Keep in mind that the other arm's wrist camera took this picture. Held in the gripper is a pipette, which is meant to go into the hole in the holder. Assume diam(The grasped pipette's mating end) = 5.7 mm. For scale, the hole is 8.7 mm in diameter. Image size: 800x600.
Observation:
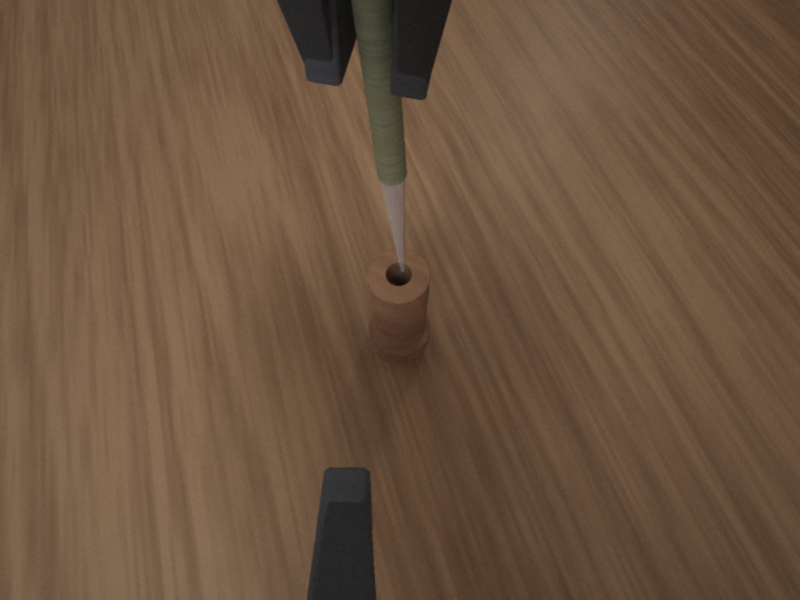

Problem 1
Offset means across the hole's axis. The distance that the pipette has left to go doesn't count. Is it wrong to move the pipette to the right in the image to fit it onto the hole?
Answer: Yes
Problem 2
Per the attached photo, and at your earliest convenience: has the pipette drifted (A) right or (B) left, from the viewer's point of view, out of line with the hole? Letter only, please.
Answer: A
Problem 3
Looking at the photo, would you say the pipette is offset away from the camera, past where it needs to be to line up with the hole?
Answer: No
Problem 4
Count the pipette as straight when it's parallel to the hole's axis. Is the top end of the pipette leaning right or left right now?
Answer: Left
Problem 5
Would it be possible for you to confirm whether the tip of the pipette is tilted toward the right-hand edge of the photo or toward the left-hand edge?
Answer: It is tilted toward the right-hand edge.
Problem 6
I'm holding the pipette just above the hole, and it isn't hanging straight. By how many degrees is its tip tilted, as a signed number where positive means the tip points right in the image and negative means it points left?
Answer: 3°
